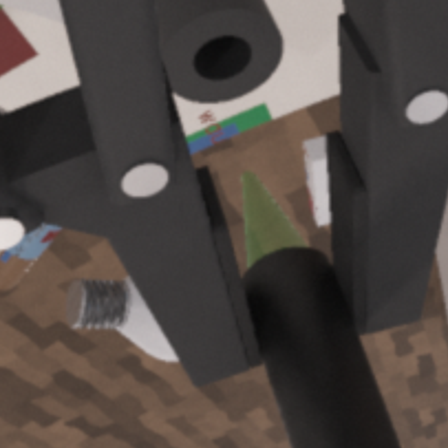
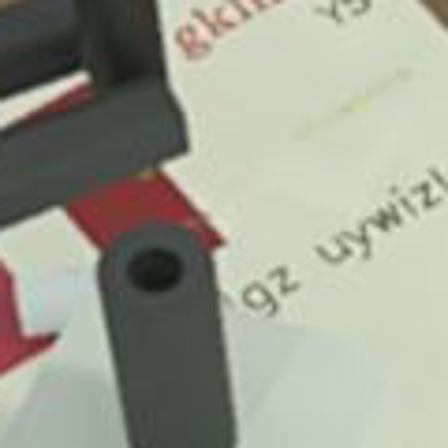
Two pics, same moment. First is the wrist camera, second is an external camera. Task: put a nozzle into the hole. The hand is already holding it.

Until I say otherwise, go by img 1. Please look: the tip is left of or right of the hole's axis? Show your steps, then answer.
Tip at (248, 175), hole at (222, 58)
Gap along the axis ≈ 34.3 mm
Pushed straight in, it lands at (206, 62)
Its miss has a component of 16.5 px left
Scale that way ≈ 5.07 px/mm
Offset = 16.5 / 5.07 = 3.3 mm
So: left
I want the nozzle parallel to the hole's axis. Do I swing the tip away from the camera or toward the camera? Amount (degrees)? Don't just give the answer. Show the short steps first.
Tip at (248, 175)
50 mm back along its center line: (335, 418)
If it were straight, that would be at (335, 418)
The difference has a component of 0.0 px away from the camera
At about 2.59 px/mm, that's 0.0 / 2.59 = 0.0 mm
Its back end leans asin(0.0 / 50) = 0° that way
So: 0 deg
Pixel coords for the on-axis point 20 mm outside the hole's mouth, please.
(246, 119)
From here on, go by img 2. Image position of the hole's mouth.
(155, 270)
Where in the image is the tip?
(144, 175)
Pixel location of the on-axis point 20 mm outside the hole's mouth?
(145, 209)
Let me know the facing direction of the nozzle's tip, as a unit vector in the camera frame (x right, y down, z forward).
[-0.01, 0.46, 0.89]
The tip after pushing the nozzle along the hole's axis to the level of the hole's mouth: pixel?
(161, 281)
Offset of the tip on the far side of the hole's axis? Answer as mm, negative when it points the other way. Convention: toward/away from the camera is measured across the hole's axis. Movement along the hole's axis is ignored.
-3.2
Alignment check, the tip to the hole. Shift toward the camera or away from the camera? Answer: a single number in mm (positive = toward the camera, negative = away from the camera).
-3.2
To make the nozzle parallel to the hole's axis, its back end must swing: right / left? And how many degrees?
0 deg
